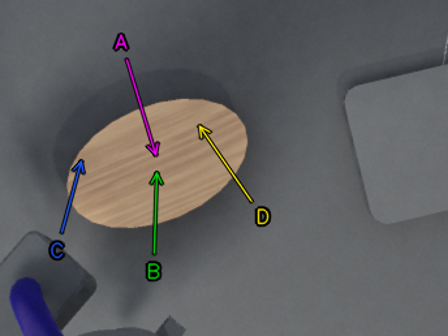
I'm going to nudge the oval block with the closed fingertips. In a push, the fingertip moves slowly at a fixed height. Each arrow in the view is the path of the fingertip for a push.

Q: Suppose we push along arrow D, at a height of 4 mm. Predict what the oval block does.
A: It slides, and turns counterclockwise by about 30° (seen from above).
